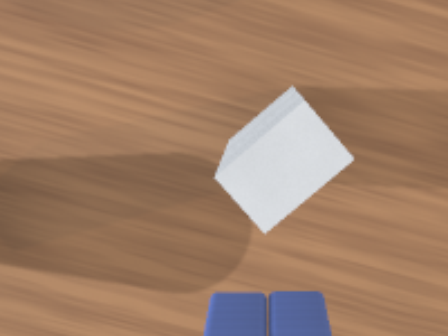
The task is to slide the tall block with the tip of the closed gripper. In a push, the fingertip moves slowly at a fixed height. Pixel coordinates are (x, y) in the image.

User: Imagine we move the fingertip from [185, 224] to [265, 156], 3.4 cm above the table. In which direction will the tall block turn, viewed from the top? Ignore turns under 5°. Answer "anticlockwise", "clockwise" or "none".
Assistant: none
